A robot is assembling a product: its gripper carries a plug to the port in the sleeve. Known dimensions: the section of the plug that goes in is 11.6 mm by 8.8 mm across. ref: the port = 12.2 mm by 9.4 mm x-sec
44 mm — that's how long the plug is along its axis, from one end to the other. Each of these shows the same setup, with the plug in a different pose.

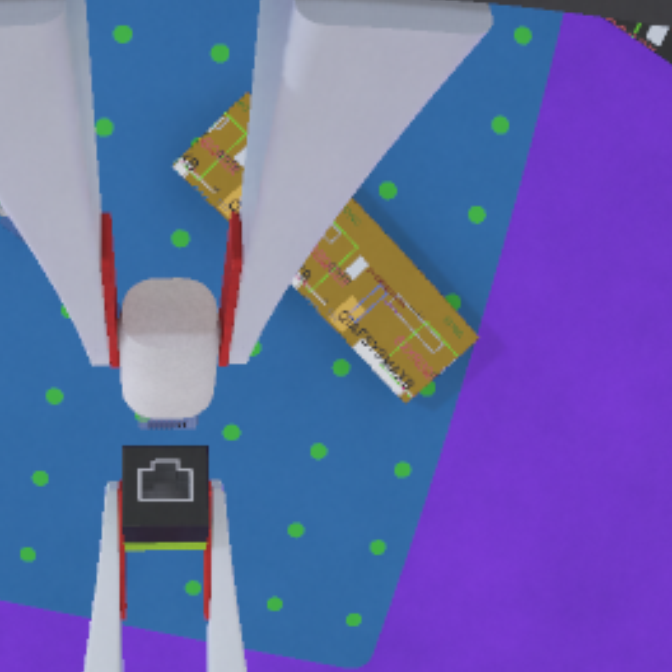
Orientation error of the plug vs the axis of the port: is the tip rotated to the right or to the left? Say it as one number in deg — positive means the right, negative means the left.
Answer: 0

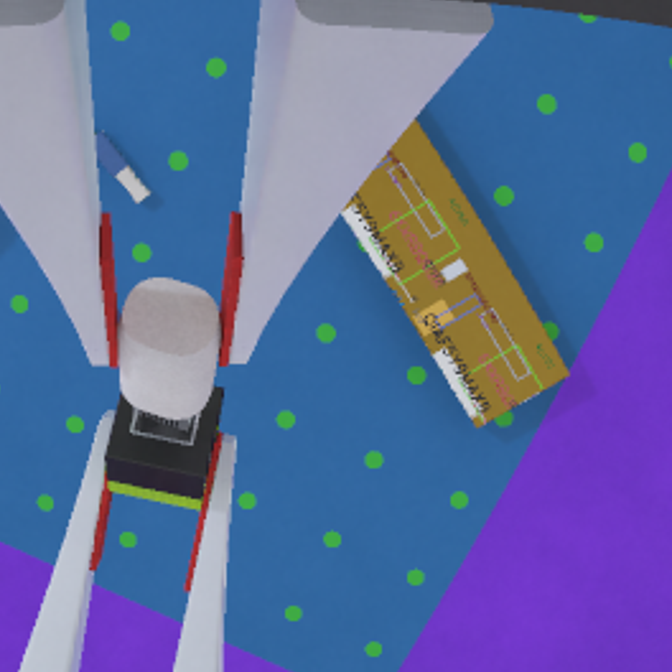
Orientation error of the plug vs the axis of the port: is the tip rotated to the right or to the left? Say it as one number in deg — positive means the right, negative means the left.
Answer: -1

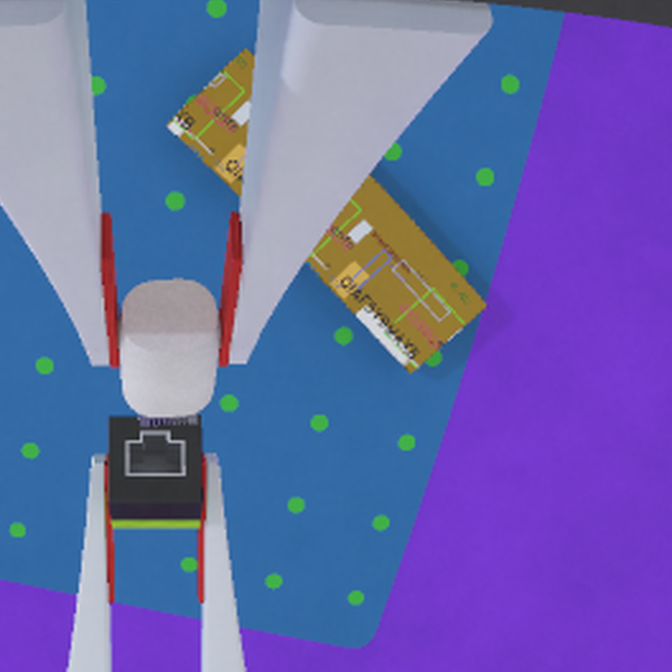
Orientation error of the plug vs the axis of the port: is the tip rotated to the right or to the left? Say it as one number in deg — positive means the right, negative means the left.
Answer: 0

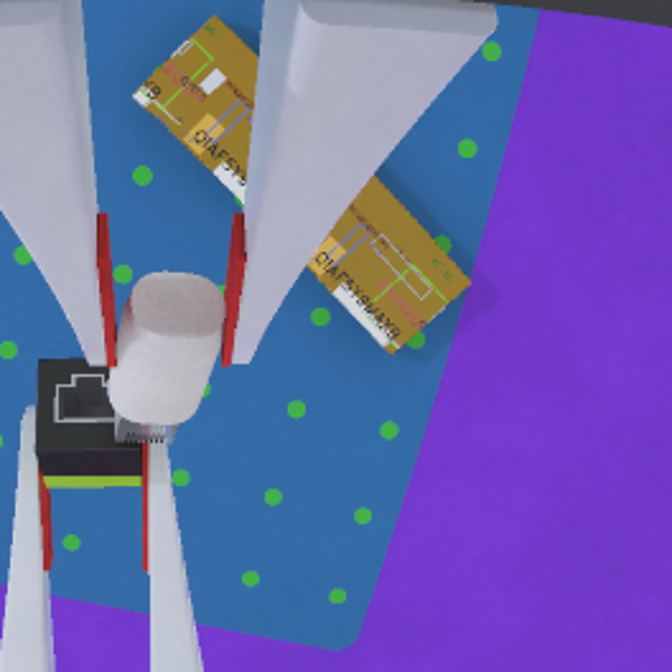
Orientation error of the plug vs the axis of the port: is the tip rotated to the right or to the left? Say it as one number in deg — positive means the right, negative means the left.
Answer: -9

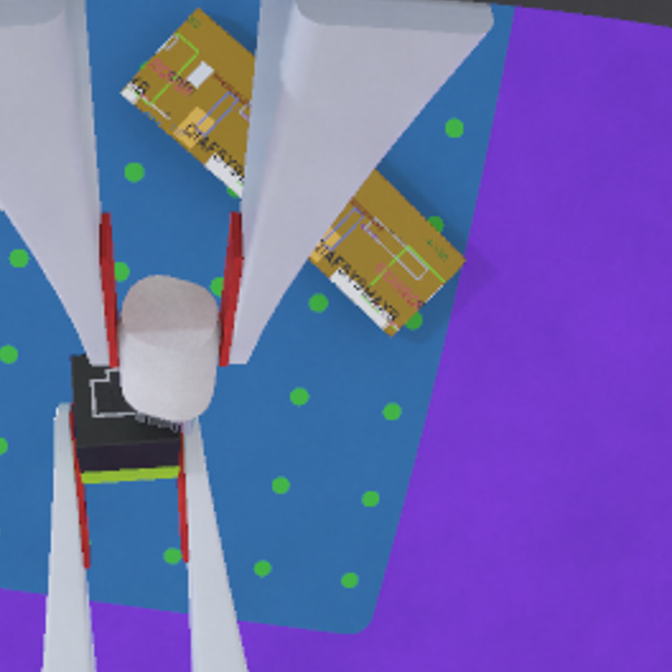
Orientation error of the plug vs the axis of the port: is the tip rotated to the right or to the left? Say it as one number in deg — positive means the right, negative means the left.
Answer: 0

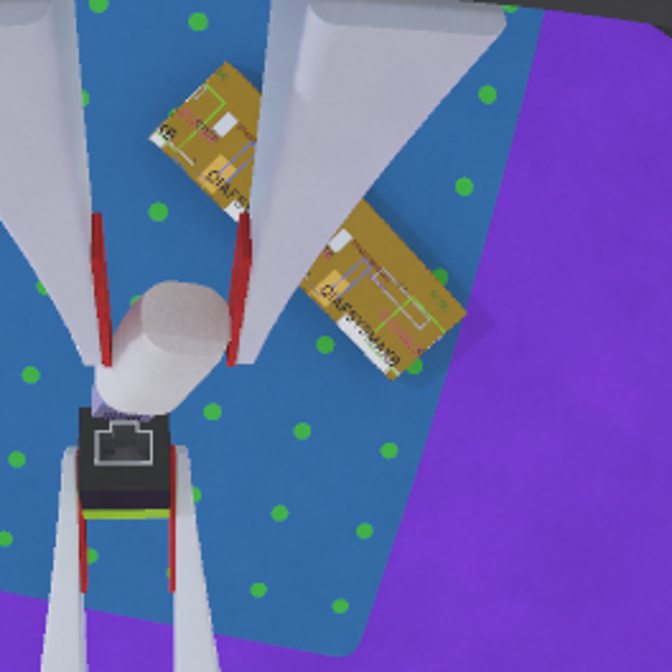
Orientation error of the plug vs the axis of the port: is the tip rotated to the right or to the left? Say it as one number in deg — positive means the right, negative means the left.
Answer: -16

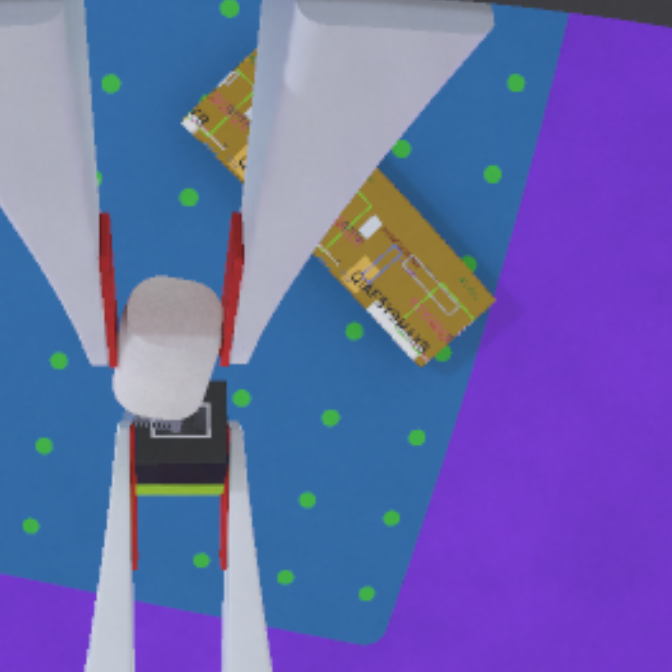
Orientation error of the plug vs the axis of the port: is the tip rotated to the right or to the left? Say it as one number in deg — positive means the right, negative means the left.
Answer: -5

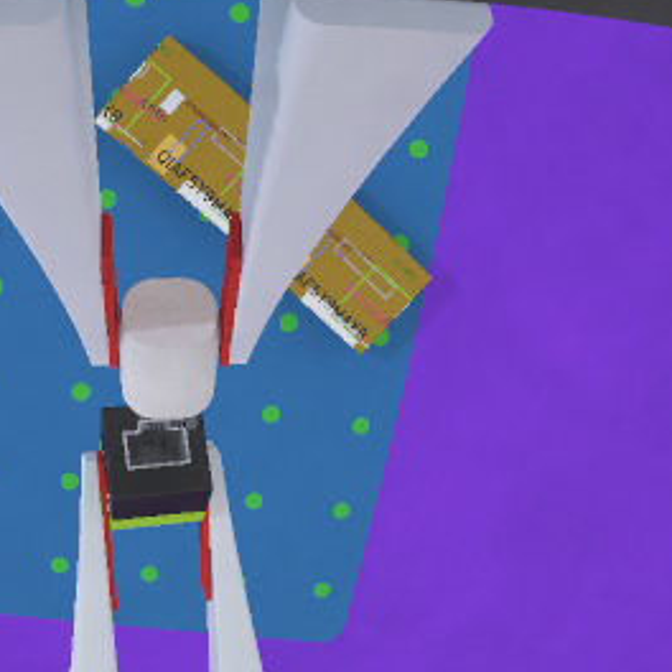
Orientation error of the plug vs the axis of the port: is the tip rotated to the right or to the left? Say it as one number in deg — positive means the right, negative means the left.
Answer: 3
